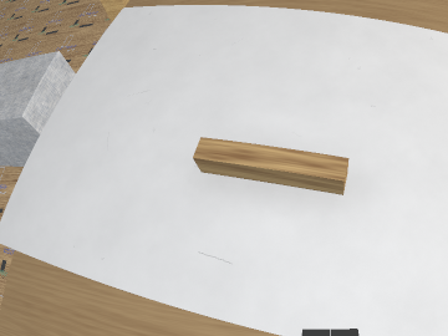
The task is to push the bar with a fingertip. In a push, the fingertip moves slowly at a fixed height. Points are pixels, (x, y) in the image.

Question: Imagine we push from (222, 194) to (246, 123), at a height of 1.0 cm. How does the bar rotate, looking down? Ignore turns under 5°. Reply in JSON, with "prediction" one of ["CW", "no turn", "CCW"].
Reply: {"prediction": "CW"}
